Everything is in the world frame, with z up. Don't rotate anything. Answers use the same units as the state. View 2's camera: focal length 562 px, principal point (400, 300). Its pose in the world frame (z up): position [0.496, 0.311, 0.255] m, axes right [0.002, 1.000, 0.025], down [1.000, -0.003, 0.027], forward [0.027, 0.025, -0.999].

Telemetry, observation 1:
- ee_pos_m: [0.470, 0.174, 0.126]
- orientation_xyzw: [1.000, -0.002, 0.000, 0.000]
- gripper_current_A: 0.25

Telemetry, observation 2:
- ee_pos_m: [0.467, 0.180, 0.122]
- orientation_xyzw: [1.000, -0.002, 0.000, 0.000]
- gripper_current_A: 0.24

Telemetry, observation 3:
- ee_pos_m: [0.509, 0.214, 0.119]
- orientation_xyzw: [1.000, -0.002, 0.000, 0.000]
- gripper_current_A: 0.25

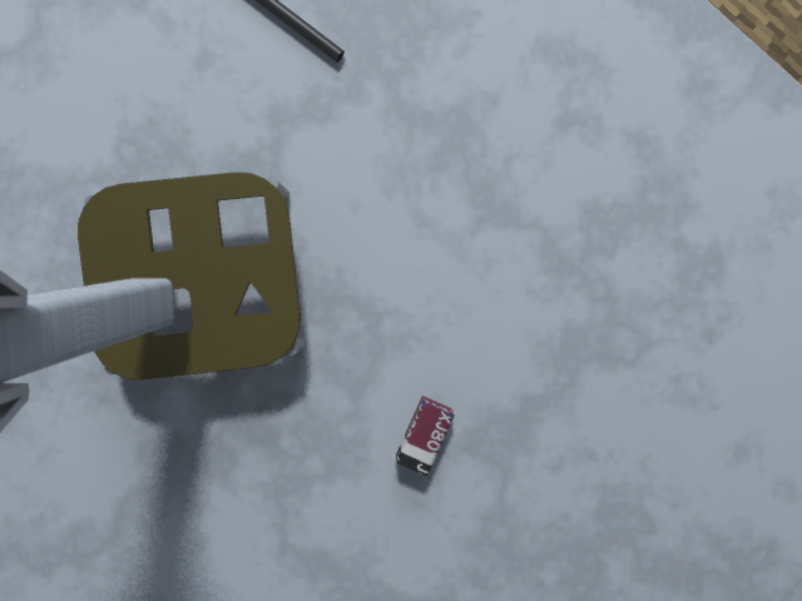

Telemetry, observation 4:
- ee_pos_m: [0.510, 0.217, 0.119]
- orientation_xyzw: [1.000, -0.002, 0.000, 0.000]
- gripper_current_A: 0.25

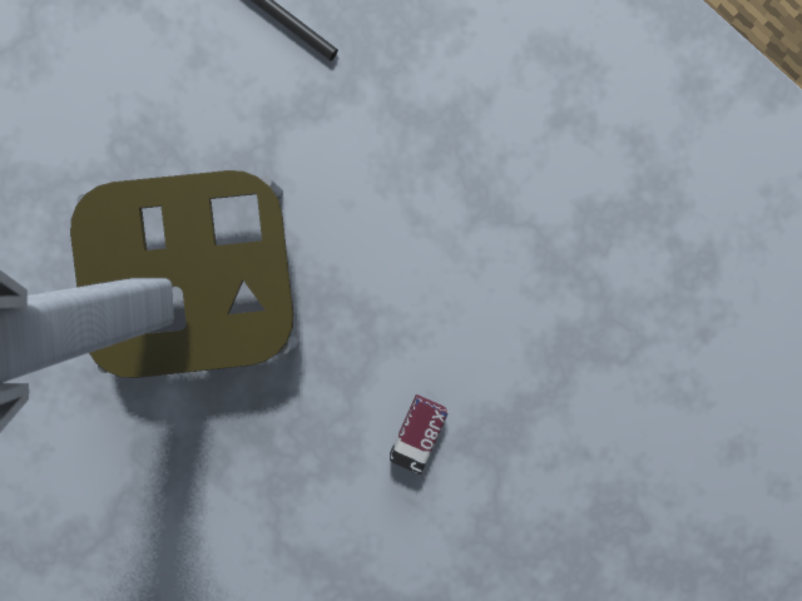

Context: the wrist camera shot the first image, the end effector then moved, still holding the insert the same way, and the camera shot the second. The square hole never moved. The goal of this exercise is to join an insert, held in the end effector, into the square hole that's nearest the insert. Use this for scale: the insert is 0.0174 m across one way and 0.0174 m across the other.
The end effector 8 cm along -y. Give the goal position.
[0.510, 0.137, 0.119]
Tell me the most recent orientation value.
[1.000, -0.002, 0.000, 0.000]
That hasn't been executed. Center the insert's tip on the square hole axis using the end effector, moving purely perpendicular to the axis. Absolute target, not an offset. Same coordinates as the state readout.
[0.514, 0.214, 0.119]
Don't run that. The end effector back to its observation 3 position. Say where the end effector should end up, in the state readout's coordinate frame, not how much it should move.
[0.509, 0.214, 0.119]
